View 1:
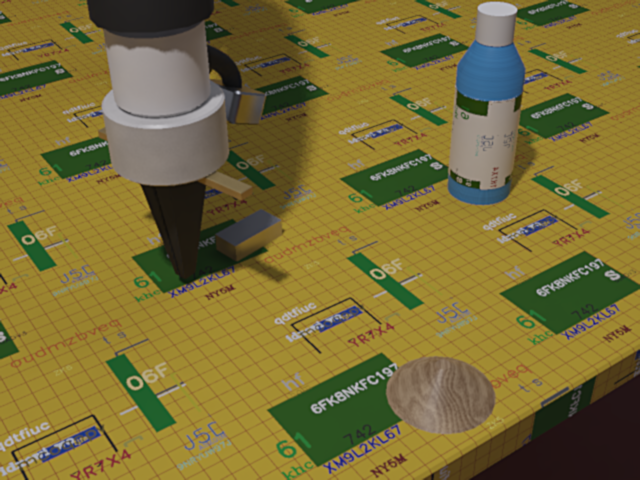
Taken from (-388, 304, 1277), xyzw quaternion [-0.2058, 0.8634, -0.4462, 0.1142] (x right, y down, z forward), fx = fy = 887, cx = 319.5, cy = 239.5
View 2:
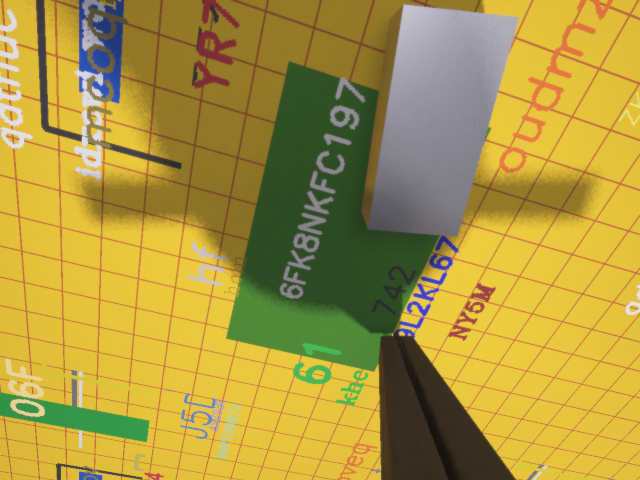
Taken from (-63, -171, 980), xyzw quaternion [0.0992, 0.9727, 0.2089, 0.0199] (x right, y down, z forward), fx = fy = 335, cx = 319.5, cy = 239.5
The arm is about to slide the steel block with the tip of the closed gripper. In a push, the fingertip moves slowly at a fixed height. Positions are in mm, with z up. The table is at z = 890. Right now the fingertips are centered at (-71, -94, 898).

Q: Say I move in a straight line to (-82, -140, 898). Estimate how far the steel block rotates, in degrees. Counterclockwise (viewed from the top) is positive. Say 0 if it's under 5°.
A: 0
